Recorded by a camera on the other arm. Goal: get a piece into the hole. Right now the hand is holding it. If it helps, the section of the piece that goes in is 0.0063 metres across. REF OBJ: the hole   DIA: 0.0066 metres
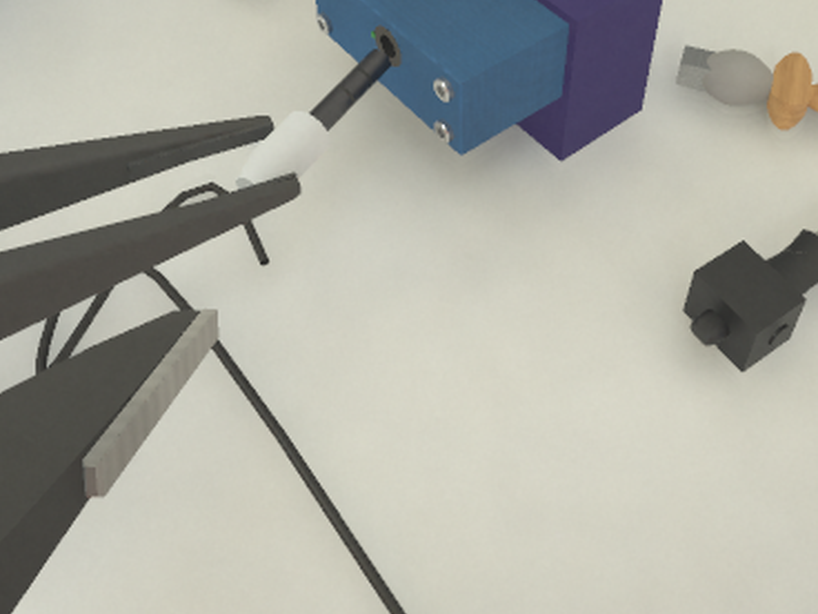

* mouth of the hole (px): [387, 46]
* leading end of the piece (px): [382, 57]
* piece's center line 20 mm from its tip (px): [335, 104]
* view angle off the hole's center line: 65°
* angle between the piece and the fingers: 35°
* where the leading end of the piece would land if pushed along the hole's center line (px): [396, 50]
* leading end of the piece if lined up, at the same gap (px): [374, 53]

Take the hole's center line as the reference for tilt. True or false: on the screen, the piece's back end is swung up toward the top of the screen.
False

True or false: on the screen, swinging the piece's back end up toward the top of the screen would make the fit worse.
False

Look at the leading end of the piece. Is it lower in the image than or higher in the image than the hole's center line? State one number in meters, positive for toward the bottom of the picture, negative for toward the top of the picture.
+0.0019

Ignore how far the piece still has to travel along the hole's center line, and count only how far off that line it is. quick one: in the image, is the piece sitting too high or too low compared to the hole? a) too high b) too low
b

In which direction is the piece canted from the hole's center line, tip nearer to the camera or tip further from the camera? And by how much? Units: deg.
14° further

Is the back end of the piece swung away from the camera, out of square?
No

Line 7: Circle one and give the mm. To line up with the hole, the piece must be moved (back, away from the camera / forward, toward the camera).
Back, away from the camera, 3.5 mm

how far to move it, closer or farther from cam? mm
farther, 3.5 mm
